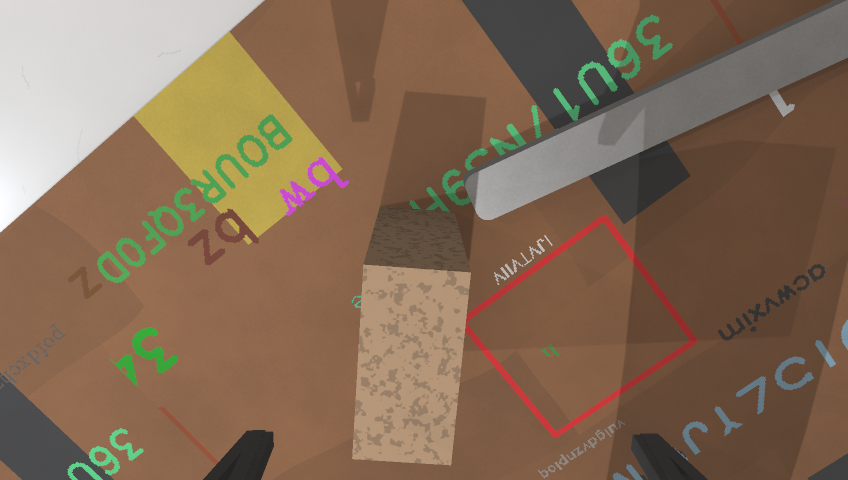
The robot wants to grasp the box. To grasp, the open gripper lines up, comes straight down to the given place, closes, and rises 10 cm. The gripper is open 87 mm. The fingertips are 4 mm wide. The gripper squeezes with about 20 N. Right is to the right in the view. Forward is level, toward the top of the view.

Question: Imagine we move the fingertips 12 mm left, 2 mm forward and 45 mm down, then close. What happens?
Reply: It's held firmly, and lifts cleanly.
